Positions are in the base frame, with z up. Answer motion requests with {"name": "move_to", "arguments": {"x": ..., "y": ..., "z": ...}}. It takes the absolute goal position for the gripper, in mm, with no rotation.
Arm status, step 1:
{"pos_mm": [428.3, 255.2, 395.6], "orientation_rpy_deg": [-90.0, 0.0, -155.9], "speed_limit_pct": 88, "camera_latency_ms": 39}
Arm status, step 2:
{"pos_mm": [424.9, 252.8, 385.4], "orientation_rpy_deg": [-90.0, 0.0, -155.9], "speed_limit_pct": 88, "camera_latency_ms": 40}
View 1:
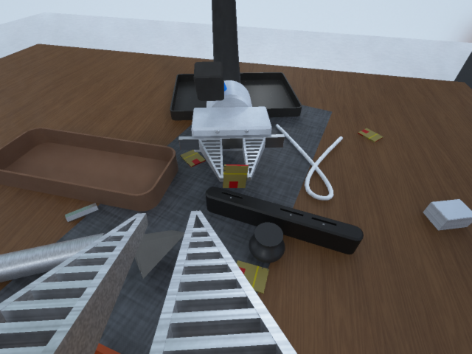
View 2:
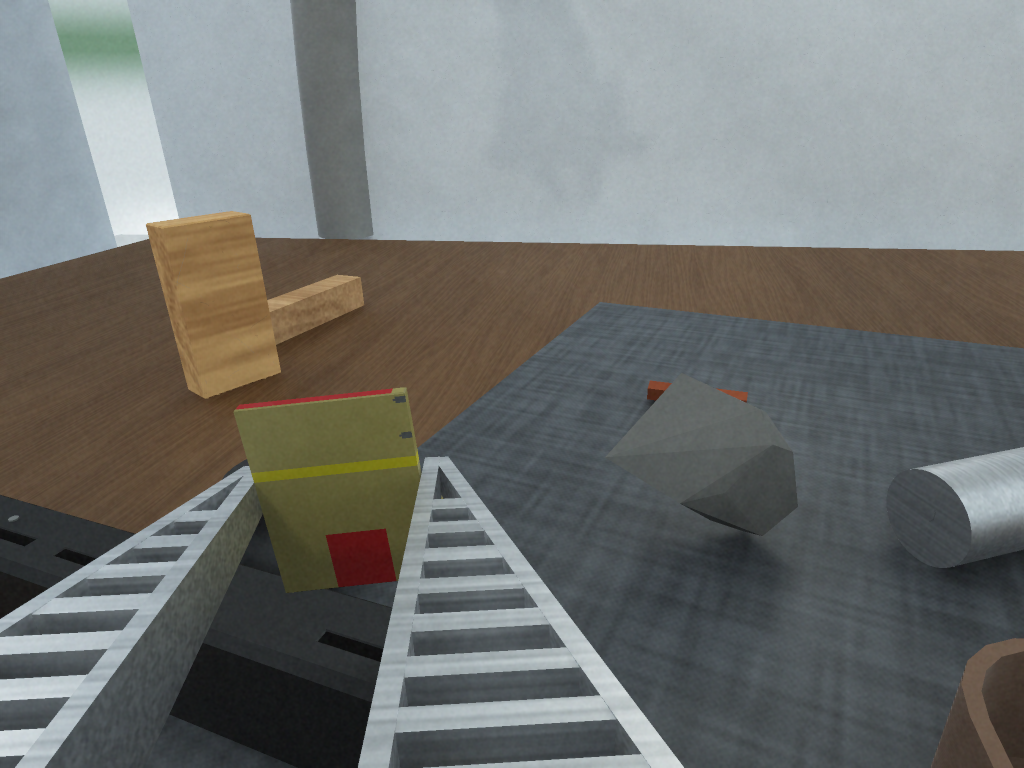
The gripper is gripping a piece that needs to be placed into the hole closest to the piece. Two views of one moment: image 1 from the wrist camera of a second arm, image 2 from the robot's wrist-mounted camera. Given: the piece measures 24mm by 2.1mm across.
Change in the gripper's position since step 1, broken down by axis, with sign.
[-3.4, -2.4, -10.2]

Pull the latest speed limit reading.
88%

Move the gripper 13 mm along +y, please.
{"name": "move_to", "arguments": {"x": 424.9, "y": 265.8, "z": 385.4}}

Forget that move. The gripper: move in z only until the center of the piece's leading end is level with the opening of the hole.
{"name": "move_to", "arguments": {"x": 424.9, "y": 252.8, "z": 371.4}}
